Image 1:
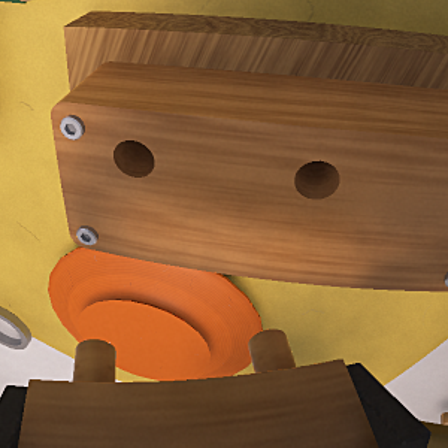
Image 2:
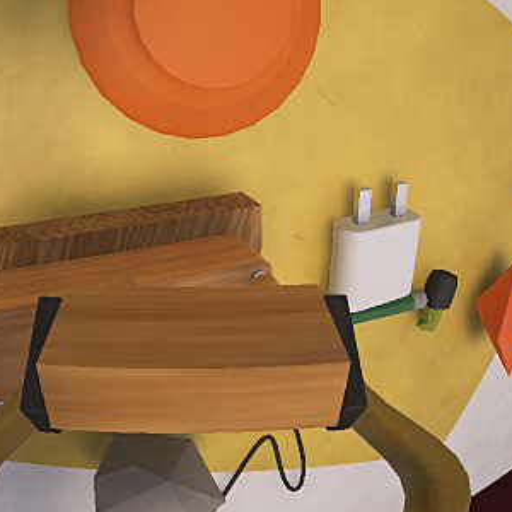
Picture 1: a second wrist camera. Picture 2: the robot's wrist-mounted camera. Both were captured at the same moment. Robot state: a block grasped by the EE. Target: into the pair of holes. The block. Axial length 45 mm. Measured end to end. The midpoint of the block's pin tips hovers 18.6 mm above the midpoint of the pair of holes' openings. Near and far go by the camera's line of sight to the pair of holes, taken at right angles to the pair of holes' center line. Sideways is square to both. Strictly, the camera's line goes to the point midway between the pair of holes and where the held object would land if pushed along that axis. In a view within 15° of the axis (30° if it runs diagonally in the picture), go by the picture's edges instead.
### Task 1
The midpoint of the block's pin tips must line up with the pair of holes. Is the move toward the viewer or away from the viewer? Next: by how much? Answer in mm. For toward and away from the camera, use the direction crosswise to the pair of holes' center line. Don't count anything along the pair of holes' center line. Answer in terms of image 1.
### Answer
Toward, 36 mm

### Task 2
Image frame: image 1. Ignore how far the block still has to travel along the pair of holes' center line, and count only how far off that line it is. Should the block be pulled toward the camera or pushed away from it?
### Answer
pulled

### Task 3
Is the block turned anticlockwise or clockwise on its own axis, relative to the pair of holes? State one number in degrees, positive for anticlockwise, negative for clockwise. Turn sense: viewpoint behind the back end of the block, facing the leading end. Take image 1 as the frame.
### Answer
-1

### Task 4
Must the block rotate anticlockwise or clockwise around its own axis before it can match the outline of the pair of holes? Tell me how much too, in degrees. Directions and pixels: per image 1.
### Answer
Anticlockwise, 1°

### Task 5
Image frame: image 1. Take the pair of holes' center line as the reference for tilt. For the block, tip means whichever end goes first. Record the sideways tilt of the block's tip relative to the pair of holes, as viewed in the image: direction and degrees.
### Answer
Left, 19°

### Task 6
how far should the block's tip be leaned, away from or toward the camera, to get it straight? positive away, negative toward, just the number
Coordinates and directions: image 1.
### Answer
-5°

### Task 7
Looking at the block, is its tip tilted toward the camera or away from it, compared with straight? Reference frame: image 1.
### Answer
away
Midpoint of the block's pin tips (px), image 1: (182, 346)
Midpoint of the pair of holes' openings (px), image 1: (223, 170)
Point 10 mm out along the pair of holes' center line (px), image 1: (214, 200)
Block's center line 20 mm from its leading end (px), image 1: (191, 424)
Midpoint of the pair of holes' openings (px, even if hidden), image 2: (168, 358)
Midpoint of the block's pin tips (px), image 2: (192, 288)
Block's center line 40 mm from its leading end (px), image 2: (193, 386)
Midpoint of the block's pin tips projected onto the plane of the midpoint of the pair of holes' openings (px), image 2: (172, 260)
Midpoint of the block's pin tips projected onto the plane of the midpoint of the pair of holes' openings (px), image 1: (200, 288)
